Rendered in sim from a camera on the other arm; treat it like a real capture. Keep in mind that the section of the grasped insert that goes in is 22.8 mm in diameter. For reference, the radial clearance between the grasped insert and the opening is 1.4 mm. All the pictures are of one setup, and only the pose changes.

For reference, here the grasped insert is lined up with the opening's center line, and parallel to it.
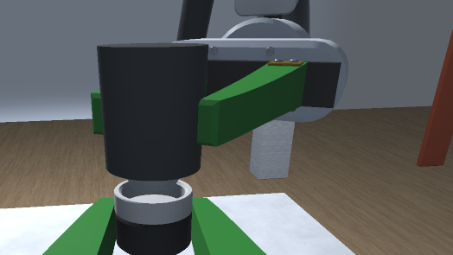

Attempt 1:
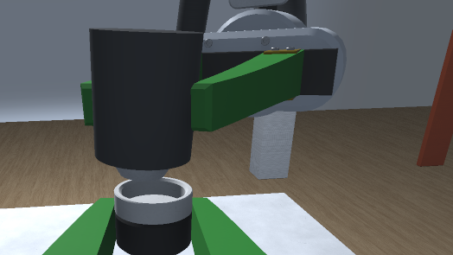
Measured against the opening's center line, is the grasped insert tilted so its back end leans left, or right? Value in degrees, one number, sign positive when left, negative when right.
-3
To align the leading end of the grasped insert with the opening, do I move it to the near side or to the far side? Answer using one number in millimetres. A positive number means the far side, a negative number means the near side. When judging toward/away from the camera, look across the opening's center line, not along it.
+0.7

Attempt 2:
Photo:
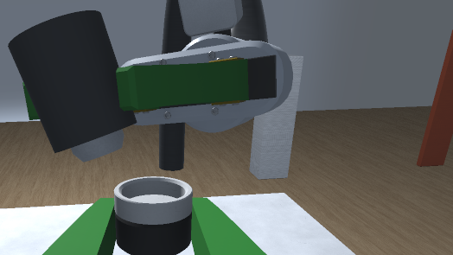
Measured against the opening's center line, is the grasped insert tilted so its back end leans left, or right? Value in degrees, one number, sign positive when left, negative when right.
+19
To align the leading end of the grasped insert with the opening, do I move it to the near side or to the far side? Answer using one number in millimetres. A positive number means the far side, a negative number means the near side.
-16.2

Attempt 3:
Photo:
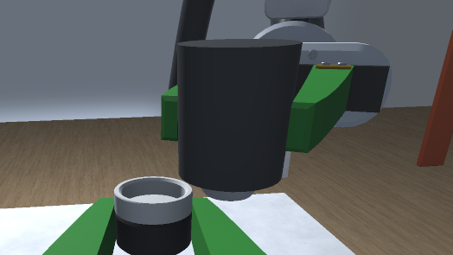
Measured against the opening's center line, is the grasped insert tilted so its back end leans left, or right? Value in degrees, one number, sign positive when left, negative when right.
+1
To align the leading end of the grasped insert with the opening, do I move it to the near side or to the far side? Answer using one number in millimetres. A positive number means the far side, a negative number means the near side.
+9.1
